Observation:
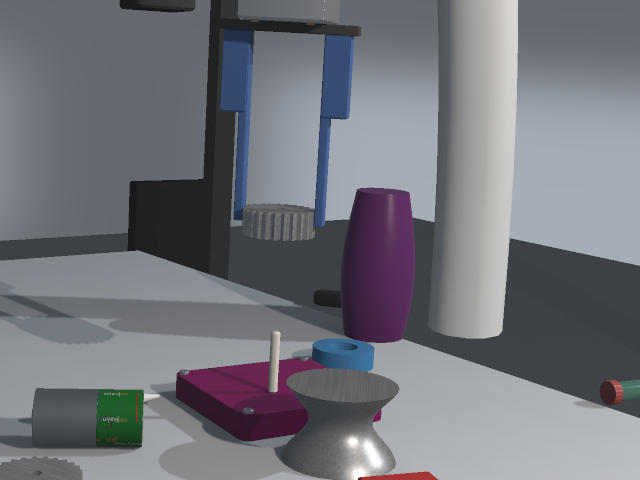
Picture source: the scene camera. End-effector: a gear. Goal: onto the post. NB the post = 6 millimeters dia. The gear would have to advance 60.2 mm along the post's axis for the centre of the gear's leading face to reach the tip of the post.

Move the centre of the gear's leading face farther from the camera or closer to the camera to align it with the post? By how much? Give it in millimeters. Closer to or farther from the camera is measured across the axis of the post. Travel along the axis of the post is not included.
Can't tell exactly from this view: probably between 12.0 mm closer and 0.0 mm. I'd look again from closer, or from another side.
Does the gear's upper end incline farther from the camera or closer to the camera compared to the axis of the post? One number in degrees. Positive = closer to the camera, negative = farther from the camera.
0
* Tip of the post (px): [275, 331]
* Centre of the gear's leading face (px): [278, 234]
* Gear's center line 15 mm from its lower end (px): [279, 211]
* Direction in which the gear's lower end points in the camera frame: [-0.06, 0.98, 0.17]
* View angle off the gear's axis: 81 degrees
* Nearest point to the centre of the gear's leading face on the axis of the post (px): [280, 237]
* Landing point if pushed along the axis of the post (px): [273, 327]
